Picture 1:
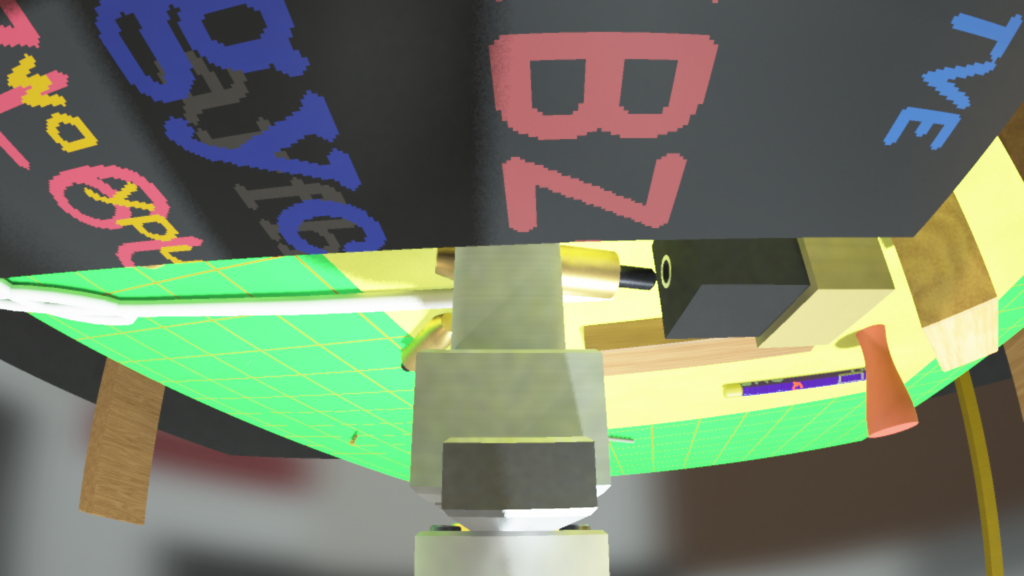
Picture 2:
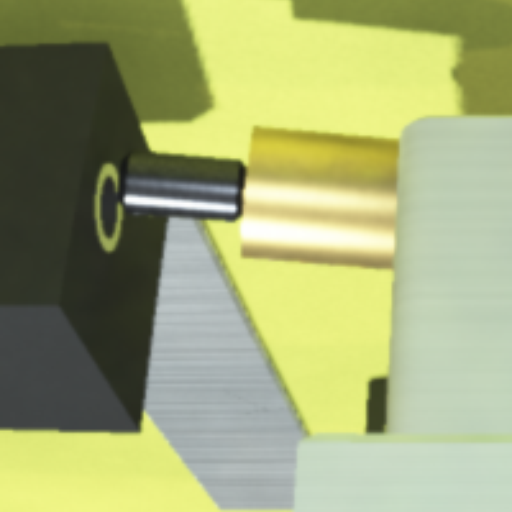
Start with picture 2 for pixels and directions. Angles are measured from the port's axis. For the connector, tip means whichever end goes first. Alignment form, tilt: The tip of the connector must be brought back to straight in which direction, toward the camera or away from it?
The tip must be brought back 9° away from the camera.
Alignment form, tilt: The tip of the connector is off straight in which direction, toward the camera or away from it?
The tip is off straight by 9° toward the camera.
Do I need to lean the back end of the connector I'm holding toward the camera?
Yes.
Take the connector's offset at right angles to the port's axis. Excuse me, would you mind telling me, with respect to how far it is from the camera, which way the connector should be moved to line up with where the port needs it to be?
Farther from the camera
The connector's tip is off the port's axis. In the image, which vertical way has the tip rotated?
Up
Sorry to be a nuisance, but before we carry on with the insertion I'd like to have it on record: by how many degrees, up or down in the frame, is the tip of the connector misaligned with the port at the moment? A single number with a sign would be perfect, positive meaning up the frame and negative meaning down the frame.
+5°
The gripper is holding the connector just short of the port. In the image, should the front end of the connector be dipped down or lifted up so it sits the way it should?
down
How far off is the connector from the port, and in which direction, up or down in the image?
2.3 mm up
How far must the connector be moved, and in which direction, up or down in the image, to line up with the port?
2.3 mm down
